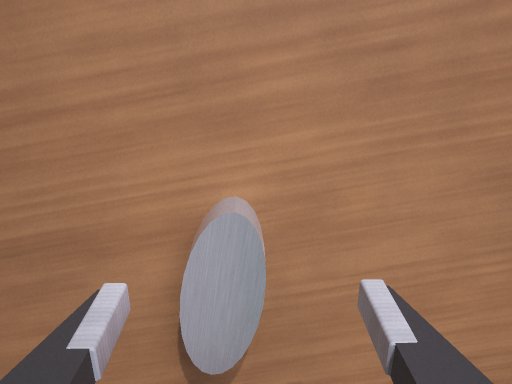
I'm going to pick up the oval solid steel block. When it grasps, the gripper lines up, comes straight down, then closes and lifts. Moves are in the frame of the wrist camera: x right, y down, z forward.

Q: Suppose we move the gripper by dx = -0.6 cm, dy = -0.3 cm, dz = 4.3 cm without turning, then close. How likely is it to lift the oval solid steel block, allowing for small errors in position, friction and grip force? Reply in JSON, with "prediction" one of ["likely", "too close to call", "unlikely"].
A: {"prediction": "likely"}

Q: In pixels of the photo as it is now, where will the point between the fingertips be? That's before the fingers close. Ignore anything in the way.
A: (233, 261)

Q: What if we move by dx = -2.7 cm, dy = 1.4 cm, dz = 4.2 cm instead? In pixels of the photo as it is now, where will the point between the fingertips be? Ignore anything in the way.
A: (182, 301)

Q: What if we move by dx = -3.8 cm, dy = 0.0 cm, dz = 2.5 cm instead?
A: (145, 277)
